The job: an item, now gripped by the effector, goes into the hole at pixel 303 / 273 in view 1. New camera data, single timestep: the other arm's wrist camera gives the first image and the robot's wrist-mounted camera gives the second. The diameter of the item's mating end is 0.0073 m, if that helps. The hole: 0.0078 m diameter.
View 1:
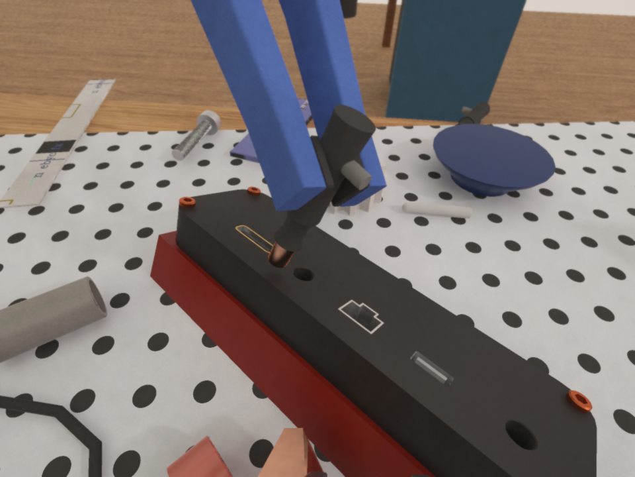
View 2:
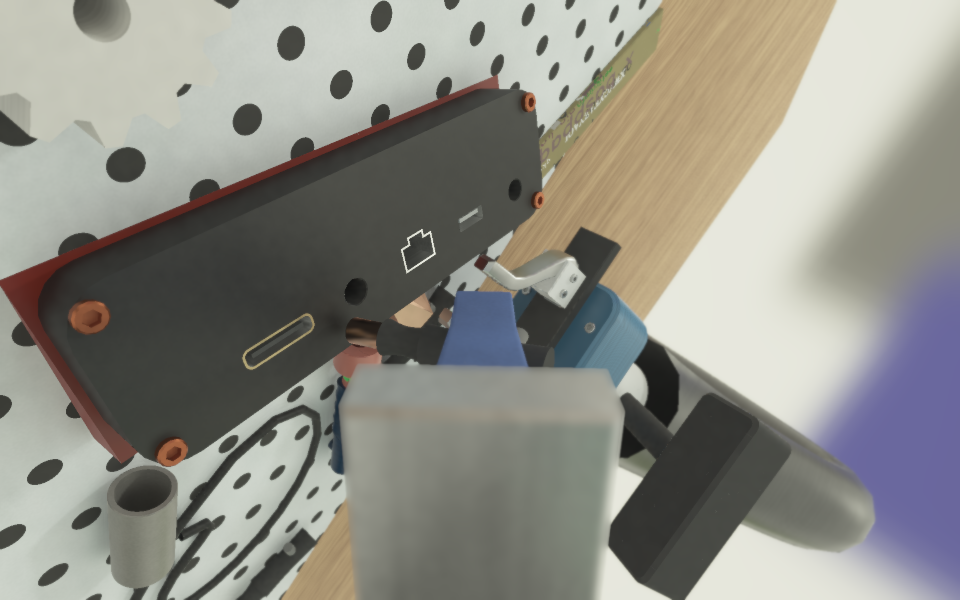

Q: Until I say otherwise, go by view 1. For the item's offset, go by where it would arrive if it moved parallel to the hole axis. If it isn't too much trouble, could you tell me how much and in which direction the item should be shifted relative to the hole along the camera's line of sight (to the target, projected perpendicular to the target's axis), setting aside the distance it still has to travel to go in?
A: 2.0 mm away from the camera
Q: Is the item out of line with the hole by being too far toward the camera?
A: Yes
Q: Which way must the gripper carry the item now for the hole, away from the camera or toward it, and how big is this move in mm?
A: Away from the camera, 2.0 mm.
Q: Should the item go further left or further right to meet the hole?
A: right
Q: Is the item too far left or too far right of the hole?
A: left
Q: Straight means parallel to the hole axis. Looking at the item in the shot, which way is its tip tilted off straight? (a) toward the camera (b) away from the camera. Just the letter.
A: b
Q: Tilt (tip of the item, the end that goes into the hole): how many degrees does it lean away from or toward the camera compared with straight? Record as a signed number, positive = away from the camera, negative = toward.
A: 12°
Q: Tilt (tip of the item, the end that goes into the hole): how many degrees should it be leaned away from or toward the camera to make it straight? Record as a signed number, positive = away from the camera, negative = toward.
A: -12°
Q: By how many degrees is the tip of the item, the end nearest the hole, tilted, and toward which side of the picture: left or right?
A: 11° to the left
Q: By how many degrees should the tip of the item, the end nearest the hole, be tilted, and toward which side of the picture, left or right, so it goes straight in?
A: 11° to the right
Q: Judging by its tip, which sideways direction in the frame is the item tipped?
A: Left
